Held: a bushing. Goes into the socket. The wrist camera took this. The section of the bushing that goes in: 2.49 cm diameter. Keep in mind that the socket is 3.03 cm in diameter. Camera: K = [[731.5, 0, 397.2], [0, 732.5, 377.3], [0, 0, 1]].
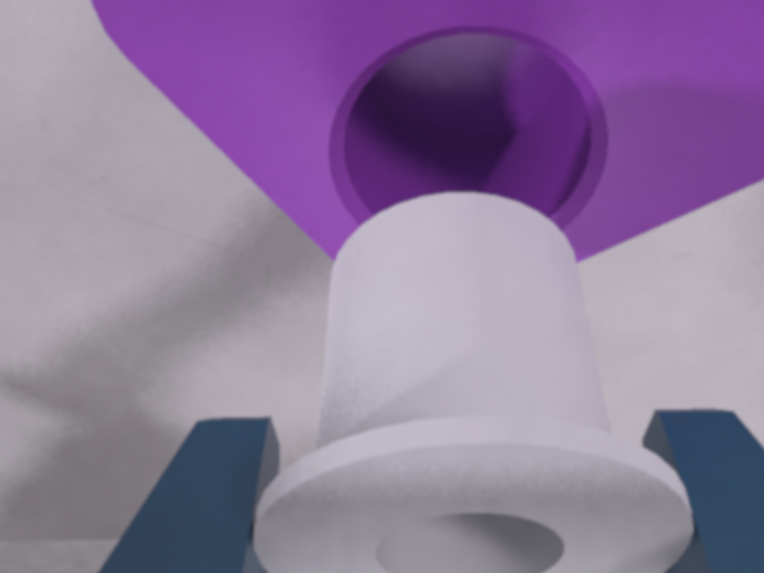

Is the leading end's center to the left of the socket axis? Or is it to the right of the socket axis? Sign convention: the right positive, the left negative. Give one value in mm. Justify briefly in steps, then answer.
Leading end at [453, 289], socket at [466, 163]
Gap along the axis ≈ 22.9 mm
Pushed straight in, it lands at [450, 155]
Its miss has a component of 15.3 px to the left
Scale that way ≈ 8.26 px/mm
Offset = 15.3 / 8.26 = 1.9 mm
Answer: -1.9
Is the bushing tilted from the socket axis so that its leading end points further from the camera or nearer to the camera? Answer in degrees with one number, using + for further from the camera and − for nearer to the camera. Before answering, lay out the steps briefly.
If it were straight, the bushing would be seen about 45° from end-on
It's seen about 47° from end-on
Its back end leans 47 - 45 = 2° further from the camera, so its leading end points nearer to the camera
Answer: -2
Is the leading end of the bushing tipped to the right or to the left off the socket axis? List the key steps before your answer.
Leading end at [453, 289]
20 mm back along its center line: [463, 461]
If it were straight, that would be at [455, 457]
The difference has a component of 7.6 px to the right
At about 11.79 px/mm, that's 7.6 / 11.79 = 0.6 mm
Its back end leans asin(0.6 / 20) = 2° that way, so its leading end points to the left
Answer: left
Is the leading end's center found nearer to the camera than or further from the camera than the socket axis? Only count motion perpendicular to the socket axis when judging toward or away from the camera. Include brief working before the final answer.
Leading end at [453, 289], socket at [466, 163]
Gap along the axis ≈ 22.9 mm
Pushed straight in, it lands at [450, 155]
Its miss has a component of 8.2 px nearer to the camera
Scale that way ≈ 7.03 px/mm
Offset = 8.2 / 7.03 = 1.2 mm
Answer: nearer
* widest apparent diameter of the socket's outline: 251 px
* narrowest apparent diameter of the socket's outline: 213 px
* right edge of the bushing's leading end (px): [576, 282]
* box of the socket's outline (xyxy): [342, 41, 593, 256]
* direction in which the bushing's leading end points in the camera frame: [0.00, -0.80, 0.59]
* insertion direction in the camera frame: [0.04, -0.78, 0.62]
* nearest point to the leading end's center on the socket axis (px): [471, 297]
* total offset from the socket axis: 2.2 mm
